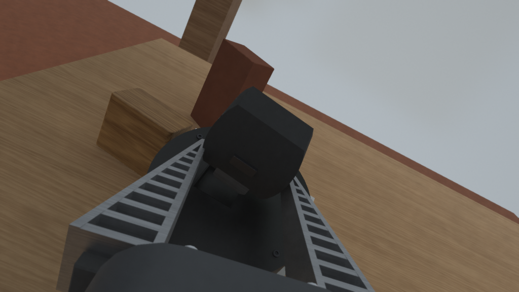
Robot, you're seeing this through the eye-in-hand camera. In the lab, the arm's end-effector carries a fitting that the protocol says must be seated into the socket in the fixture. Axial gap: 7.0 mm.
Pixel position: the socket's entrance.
(222, 181)
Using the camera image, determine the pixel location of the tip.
(233, 176)
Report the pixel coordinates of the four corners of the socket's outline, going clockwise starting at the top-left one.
(214, 158), (248, 178), (230, 206), (193, 185)
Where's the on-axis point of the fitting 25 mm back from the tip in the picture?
(251, 152)
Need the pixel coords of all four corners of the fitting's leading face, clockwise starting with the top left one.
(227, 159), (249, 175), (239, 194), (215, 177)
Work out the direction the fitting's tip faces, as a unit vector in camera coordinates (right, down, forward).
[-0.46, 0.60, 0.65]
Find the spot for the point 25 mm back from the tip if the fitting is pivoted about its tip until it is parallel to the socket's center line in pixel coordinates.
(244, 151)
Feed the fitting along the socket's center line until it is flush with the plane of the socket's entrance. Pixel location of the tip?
(230, 182)
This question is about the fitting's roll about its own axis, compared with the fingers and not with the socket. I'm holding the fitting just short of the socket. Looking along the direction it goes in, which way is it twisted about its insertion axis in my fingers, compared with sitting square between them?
Clockwise
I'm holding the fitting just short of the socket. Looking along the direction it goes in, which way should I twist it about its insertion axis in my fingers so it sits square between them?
Counterclockwise
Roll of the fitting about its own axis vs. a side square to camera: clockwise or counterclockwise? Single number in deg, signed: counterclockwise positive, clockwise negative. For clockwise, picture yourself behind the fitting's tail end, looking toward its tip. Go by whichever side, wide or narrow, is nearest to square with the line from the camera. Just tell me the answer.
4
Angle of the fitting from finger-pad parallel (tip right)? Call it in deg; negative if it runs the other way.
-9
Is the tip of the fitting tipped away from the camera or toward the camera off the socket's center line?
toward
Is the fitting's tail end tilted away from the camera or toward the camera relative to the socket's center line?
away
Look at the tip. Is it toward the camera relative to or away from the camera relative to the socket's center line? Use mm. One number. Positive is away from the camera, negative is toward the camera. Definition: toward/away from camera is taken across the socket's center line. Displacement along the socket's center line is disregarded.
1.7
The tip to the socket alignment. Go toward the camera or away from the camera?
toward
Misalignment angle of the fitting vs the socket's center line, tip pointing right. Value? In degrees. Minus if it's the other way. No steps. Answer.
-8
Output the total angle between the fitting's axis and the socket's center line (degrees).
9
